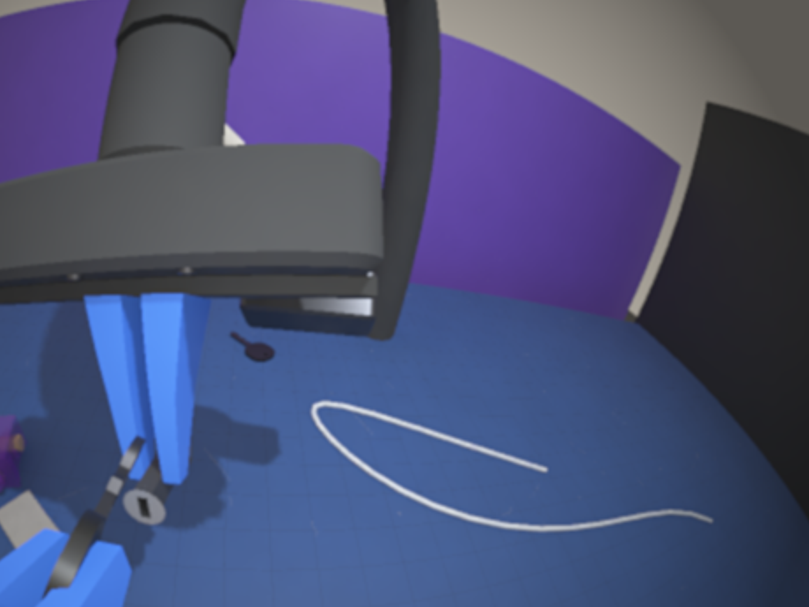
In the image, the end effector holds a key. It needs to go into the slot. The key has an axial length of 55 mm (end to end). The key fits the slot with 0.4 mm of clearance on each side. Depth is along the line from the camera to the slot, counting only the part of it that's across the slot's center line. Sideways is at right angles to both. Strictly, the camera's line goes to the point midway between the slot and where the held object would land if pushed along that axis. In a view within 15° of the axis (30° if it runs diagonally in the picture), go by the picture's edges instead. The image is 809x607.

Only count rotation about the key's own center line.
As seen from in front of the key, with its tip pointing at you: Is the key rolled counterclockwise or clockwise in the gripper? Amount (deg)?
29.7 degrees counterclockwise
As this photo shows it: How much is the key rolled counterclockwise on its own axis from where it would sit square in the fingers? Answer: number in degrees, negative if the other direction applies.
-29.7
